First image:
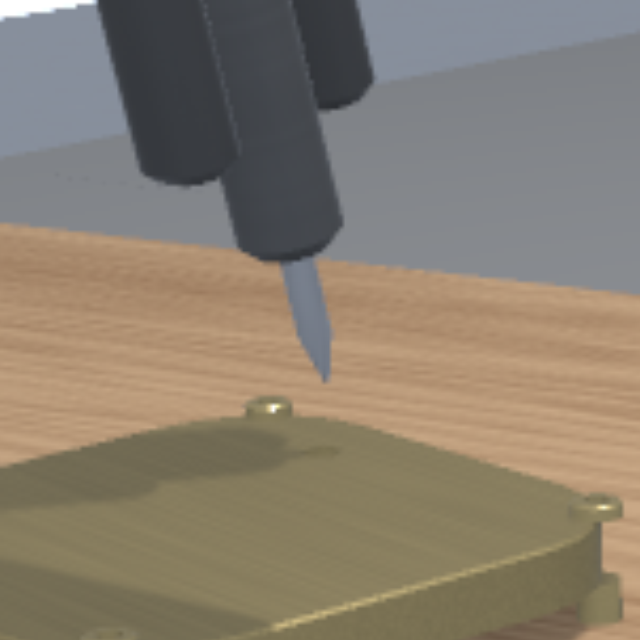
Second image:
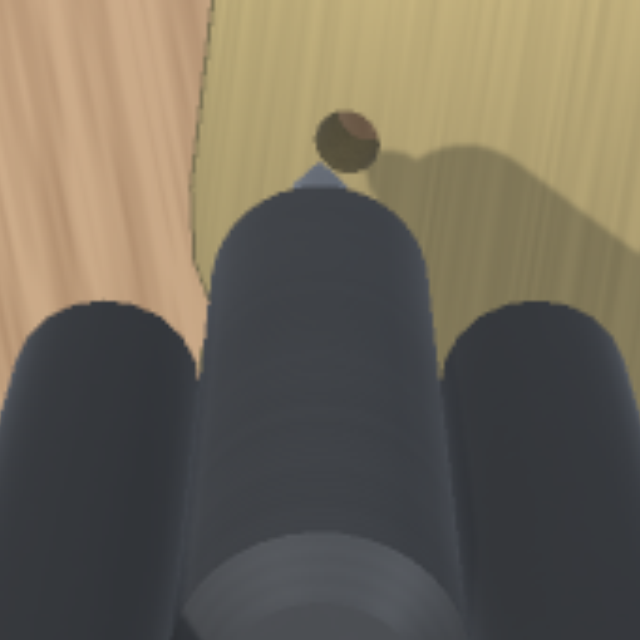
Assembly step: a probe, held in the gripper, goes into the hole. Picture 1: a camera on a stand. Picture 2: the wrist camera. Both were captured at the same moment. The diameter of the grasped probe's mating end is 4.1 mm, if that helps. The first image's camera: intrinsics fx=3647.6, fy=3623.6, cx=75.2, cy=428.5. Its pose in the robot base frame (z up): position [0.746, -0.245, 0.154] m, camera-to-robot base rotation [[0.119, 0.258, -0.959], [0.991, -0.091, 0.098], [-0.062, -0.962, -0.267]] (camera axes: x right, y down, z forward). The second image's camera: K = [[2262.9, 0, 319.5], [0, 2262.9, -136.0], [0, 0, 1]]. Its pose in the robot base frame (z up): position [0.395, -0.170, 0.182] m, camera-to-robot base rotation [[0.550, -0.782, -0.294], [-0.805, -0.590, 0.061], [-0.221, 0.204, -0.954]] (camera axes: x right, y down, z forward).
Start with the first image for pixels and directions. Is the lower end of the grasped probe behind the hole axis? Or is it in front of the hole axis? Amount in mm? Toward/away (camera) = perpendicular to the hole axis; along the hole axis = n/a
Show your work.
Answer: The first image: leading end at [326, 381], hole at [322, 452]
The second image: leading end at [319, 166], hole at [347, 142]
Let g be the gap along the axis, d the offset away from the first image's camera, and s the offset to the right in the first image
s ≈ 0.9 mm
In the first image it looks 8.3 mm out along the axis: 0.96 g + 0.28 d = 8.3
In the second image it looks 2.4 mm out along the axis: 0.38 g + 0.9 d - 0.21 s = 2.4
Solving: g = 8.9 mm, d = -0.9 mm
Answer: in front, 0.9 mm
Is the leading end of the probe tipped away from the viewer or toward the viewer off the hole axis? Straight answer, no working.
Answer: away
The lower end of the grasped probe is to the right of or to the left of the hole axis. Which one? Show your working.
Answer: Leading end at [326, 381], hole at [322, 452]
Gap along the axis ≈ 8.9 mm
Pushed straight in, it lands at [329, 453]
Its miss has a component of 7.3 px to the right
Scale that way ≈ 8.43 px/mm
Offset = 7.3 / 8.43 = 0.9 mm
Answer: right
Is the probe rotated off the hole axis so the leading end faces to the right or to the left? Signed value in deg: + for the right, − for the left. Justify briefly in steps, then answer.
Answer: Leading end at [326, 381]
30 mm back along its center line: [269, 148]
If it were straight, that would be at [315, 133]
The difference has a component of 46.2 px to the left
At about 8.68 px/mm, that's 46.2 / 8.68 = 5.3 mm
Its rear end leans asin(5.3 / 30) = 10° that way, so its leading end points to the right
Answer: +10
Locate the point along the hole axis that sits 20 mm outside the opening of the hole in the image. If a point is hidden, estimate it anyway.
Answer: [315, 289]
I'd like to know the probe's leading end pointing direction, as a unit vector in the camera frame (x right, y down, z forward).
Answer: [0.24, 0.89, 0.38]
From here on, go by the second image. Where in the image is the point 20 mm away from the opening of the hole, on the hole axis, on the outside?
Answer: [279, 245]
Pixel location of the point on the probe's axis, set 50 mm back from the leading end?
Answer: [319, 570]
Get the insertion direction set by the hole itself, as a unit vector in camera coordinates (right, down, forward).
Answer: [0.22, -0.20, 0.95]
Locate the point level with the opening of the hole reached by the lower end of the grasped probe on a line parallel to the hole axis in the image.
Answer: [347, 124]
